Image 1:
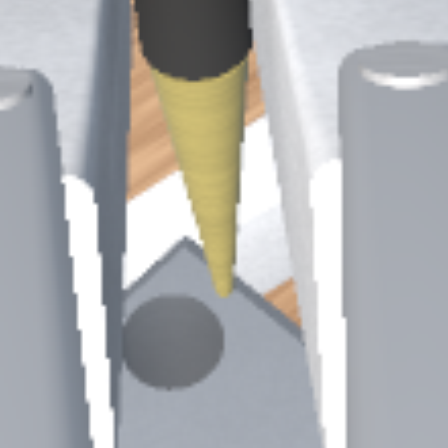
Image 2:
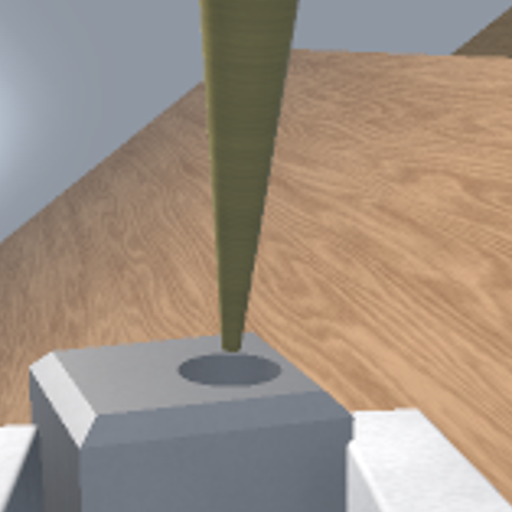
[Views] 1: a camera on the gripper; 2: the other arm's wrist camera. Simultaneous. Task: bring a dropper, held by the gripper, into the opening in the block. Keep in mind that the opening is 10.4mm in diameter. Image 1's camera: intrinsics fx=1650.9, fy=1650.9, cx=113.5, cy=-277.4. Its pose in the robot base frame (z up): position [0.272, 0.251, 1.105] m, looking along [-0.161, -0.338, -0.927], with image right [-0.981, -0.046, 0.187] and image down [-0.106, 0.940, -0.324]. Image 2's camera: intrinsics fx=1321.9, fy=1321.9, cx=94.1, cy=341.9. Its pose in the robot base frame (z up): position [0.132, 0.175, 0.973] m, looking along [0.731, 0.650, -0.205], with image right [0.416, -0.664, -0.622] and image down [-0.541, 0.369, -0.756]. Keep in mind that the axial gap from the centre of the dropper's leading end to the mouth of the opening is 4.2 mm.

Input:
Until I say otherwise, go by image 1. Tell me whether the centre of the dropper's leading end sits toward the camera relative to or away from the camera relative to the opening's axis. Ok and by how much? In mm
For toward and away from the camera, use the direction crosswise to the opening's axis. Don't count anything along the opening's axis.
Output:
Away, 2.3 mm
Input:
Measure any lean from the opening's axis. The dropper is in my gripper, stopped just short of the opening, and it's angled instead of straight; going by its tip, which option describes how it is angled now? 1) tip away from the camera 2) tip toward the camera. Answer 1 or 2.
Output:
2
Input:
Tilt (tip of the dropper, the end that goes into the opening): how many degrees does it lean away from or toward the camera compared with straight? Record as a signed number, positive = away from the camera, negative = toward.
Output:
-3°
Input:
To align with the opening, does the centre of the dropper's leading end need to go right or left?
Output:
Left
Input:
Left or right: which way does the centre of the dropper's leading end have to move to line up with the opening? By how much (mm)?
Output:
Left, 5.8 mm
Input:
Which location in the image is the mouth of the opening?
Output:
[172, 341]
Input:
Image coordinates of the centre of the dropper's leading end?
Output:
[224, 288]
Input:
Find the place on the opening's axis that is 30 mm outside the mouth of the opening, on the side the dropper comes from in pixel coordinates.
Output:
[143, 149]
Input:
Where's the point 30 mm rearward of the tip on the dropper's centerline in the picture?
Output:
[200, 77]
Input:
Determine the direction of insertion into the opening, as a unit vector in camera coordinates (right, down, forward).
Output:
[0.10, 0.79, 0.61]
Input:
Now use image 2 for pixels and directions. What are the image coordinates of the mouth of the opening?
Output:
[229, 369]
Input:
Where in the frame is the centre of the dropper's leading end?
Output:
[231, 348]
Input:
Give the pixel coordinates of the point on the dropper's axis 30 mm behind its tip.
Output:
[247, 26]
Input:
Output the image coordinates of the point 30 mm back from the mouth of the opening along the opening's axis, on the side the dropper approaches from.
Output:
[230, 66]
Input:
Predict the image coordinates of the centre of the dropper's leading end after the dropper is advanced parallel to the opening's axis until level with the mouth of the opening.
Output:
[230, 390]
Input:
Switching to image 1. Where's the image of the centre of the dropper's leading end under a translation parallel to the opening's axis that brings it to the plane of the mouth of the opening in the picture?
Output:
[227, 313]
